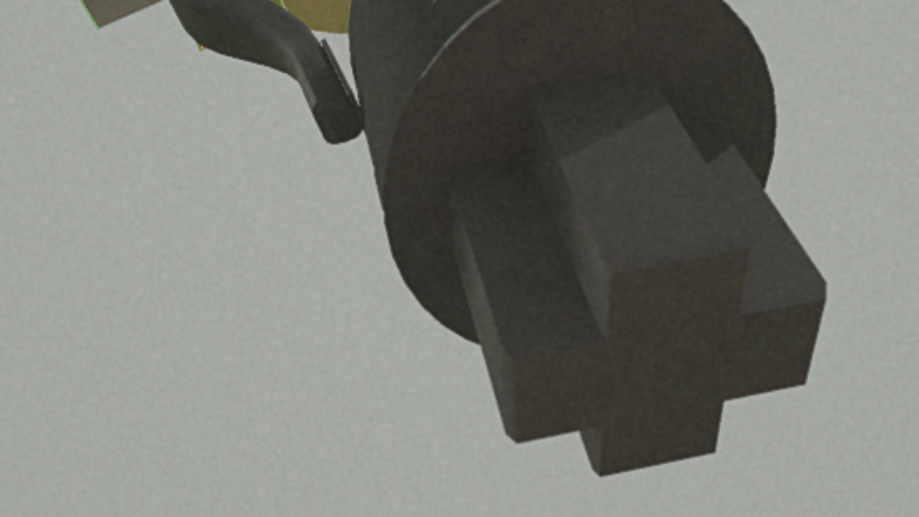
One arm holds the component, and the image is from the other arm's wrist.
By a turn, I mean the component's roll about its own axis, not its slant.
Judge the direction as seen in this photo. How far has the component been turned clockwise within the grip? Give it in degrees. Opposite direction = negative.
13

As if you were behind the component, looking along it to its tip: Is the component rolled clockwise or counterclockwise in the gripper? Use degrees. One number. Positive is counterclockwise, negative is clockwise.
13
